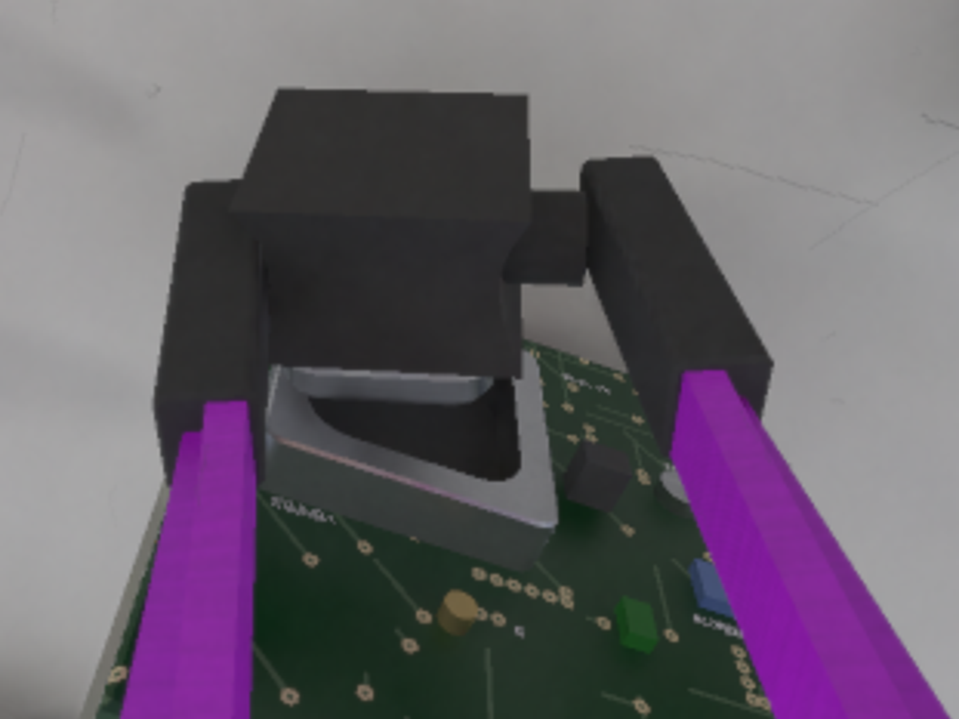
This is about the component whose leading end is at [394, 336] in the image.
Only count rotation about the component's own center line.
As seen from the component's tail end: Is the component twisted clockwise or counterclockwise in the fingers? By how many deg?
clockwise, 10°
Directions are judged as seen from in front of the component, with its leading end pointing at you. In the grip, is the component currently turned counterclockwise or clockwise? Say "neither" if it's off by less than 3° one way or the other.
counterclockwise
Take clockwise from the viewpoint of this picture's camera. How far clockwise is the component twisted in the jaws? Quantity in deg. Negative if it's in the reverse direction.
10
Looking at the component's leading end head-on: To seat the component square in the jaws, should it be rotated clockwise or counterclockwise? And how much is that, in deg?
clockwise, 10°
